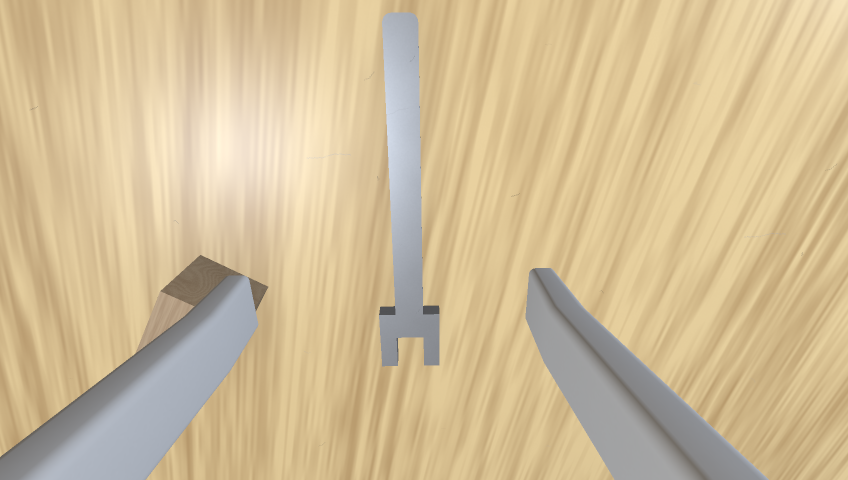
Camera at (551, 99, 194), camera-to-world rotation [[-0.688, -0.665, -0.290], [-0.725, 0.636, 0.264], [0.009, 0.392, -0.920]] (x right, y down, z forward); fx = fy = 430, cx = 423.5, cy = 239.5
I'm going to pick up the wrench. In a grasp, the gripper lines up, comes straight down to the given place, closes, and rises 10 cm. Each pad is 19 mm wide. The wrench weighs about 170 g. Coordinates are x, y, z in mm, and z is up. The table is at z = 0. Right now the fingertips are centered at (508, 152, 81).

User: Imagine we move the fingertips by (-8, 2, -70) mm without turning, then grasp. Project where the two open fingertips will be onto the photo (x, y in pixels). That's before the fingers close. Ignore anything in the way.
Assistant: (318, 235) and (499, 231)

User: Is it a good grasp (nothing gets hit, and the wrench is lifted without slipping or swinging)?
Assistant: No

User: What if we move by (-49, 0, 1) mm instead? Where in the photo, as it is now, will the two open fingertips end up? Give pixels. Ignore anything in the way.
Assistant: (371, 396) and (619, 390)

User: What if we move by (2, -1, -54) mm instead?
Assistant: (297, 230) and (496, 225)

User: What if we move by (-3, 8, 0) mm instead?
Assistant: (245, 322) and (513, 316)

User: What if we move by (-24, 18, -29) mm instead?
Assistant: (299, 329) and (510, 323)

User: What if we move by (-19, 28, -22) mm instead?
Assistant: (268, 345) and (486, 340)

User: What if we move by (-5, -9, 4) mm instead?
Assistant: (282, 302) and (565, 296)
